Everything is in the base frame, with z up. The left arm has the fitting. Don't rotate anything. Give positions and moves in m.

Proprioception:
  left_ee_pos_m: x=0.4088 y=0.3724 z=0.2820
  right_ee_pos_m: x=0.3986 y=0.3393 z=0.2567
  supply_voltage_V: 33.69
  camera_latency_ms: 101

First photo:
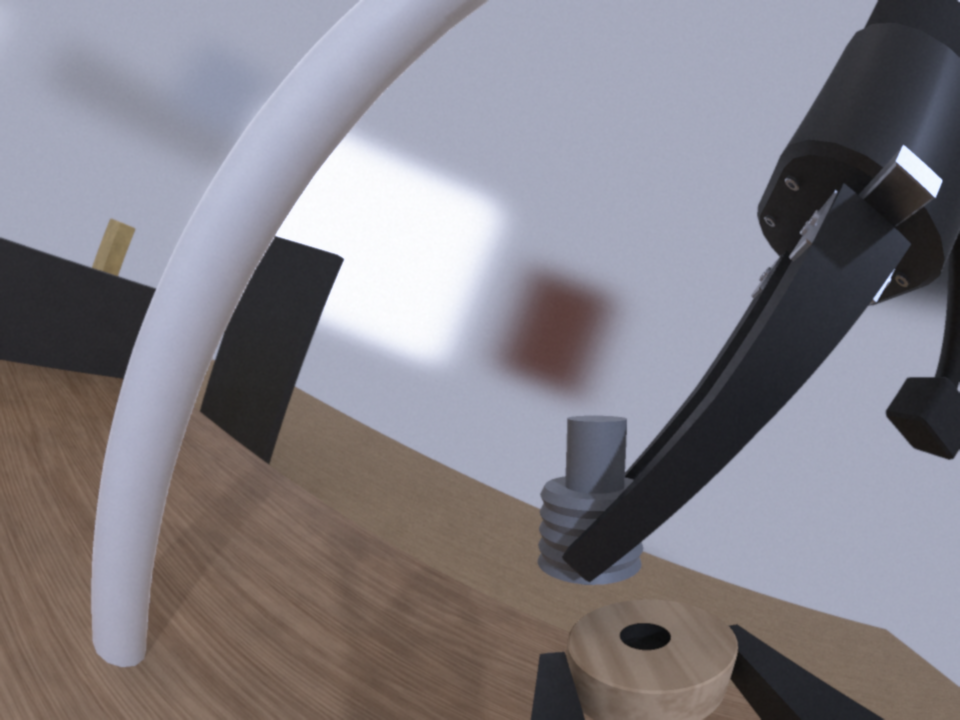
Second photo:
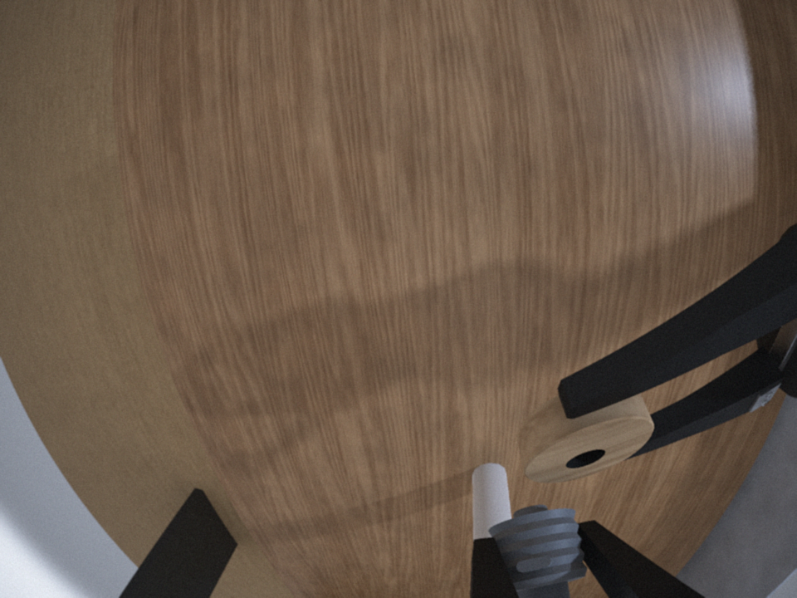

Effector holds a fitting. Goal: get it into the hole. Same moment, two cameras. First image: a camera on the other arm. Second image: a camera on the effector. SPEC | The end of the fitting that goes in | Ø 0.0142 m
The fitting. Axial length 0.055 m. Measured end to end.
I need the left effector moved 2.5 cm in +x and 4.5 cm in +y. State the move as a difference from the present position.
x=0.0250 y=0.0450 z=0.0000
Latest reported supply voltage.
33.69 V
